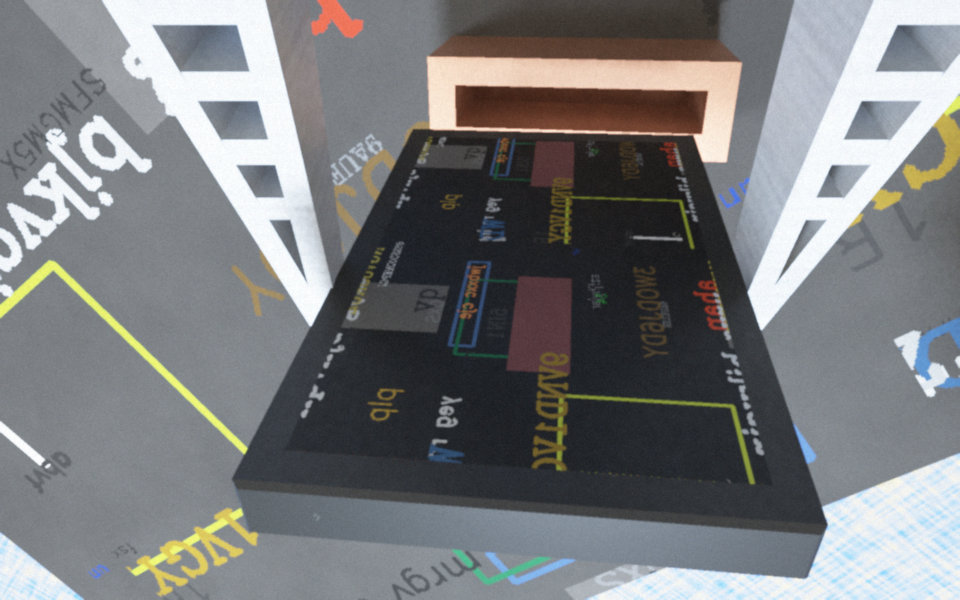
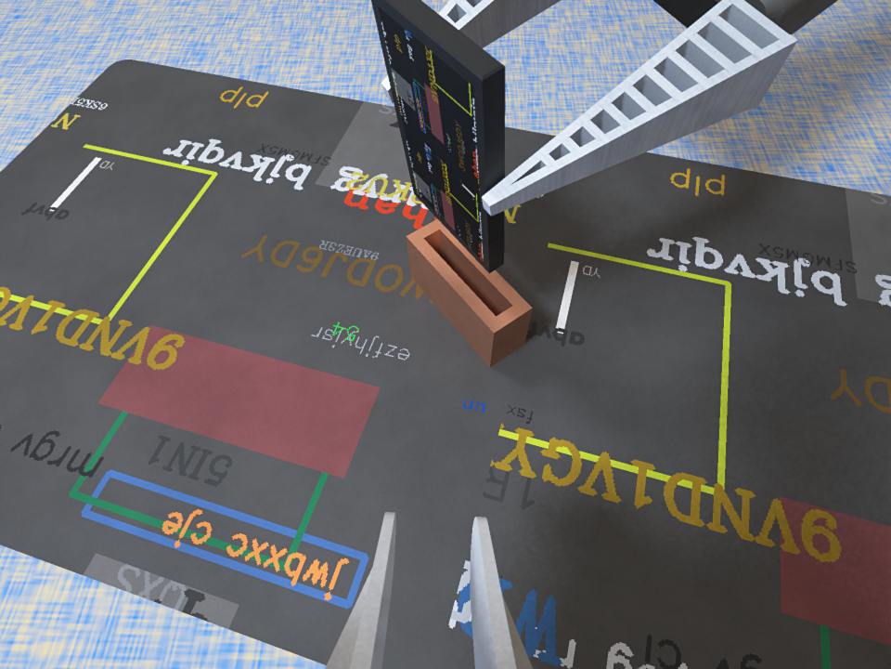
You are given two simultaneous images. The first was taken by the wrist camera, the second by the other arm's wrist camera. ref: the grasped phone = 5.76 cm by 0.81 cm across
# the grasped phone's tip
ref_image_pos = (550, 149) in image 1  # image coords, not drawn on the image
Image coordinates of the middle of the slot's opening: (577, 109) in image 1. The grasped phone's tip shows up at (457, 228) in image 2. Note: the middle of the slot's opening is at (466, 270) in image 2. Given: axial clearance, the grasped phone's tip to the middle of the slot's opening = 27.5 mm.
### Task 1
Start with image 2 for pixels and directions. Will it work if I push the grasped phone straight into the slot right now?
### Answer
Not yet. Swing the grasped phone's back end 4.3° right and 5.0° away from the camera, pivoting on its leading end. Shift the grasped phone 5 mm right and 3 mm towards the camera. Then slide it straight in.
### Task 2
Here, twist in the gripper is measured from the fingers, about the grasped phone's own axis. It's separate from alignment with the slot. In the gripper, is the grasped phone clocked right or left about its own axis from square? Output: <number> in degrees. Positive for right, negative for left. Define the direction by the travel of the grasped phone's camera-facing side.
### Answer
1.2
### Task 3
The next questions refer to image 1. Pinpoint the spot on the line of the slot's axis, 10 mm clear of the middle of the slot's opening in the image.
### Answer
(576, 119)
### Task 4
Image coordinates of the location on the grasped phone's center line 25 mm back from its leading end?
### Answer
(545, 202)
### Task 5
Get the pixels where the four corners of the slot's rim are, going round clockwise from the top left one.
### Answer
(454, 84), (708, 90), (702, 134), (455, 127)
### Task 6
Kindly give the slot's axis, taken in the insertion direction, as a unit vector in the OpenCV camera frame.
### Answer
[0.14, -0.46, 0.87]
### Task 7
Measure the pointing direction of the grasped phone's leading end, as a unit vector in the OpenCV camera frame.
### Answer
[0.11, -0.56, 0.82]
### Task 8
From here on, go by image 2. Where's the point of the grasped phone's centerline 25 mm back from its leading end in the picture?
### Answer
(452, 190)
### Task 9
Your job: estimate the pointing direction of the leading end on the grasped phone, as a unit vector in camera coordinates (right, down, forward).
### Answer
[0.09, 0.43, 0.90]
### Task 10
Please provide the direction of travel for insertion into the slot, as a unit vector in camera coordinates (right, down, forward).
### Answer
[0.02, 0.51, 0.86]
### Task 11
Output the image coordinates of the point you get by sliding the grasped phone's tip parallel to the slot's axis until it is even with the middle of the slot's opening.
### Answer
(457, 265)
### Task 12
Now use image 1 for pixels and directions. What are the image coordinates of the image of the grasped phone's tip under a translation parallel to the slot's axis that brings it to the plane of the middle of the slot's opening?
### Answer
(556, 117)
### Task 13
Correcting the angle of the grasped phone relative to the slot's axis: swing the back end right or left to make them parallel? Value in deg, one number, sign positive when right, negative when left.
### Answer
-1.4
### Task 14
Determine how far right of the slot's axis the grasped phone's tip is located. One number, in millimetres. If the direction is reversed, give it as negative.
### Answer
-5
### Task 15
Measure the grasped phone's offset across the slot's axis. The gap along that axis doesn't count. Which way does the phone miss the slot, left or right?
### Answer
left
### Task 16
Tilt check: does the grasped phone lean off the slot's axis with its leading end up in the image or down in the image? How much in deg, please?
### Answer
6.5° up
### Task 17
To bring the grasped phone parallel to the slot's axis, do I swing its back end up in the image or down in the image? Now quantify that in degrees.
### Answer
6.5° up
